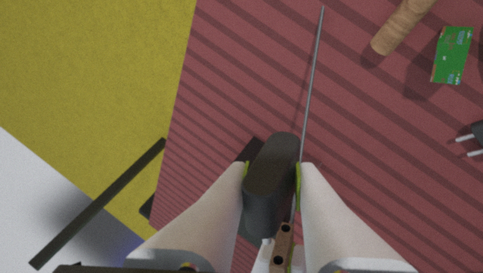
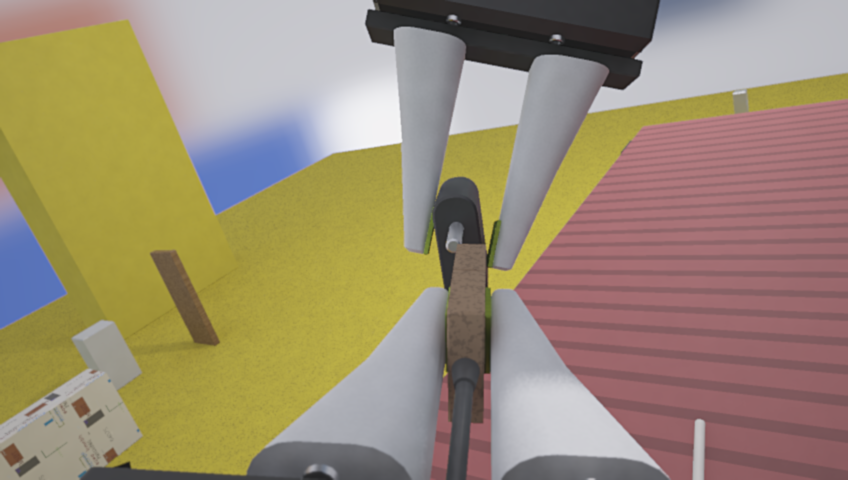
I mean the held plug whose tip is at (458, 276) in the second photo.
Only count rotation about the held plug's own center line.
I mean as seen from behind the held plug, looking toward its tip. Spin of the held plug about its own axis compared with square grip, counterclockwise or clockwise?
Clockwise

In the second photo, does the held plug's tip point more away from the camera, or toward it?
Toward

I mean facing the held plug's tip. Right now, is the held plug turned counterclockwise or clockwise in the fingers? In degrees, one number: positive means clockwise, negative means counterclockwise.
-19.3

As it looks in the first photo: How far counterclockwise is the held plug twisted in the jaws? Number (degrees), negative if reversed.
-19.3

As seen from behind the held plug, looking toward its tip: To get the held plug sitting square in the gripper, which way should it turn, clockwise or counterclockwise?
Counterclockwise
